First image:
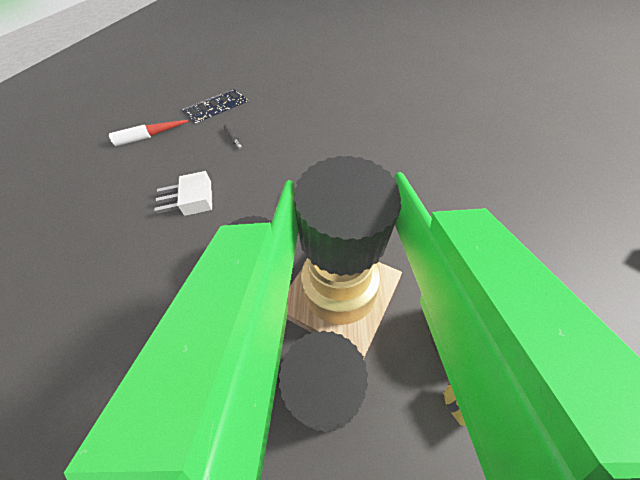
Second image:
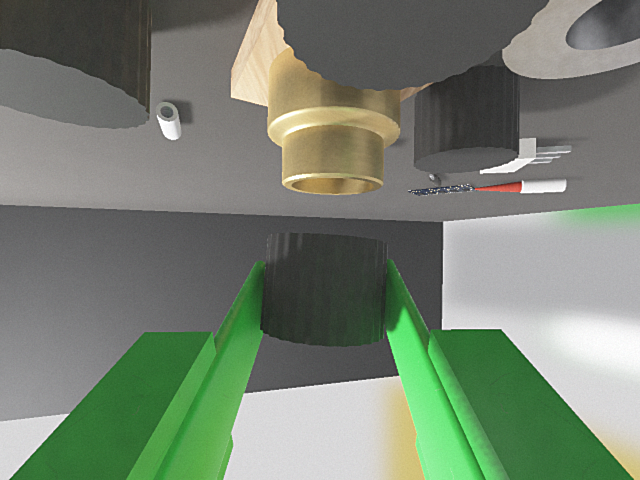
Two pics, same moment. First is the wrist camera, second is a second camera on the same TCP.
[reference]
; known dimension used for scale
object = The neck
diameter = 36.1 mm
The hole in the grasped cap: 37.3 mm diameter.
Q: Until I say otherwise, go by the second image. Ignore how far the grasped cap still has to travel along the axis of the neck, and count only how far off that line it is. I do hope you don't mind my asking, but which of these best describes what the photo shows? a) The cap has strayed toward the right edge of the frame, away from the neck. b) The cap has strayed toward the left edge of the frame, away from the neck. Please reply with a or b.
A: b

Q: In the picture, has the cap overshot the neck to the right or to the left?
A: It has overshot to the left.

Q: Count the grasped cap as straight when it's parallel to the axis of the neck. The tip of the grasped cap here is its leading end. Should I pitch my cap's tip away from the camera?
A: No.

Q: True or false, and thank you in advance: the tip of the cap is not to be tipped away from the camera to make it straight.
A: True

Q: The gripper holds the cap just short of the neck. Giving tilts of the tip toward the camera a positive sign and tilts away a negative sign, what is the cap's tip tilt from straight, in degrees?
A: -5.2°

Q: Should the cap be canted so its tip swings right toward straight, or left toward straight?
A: Left

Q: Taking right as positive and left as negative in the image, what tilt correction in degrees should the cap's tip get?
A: -2.8°

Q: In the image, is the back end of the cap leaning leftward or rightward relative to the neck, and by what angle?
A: Leftward, 2.8°
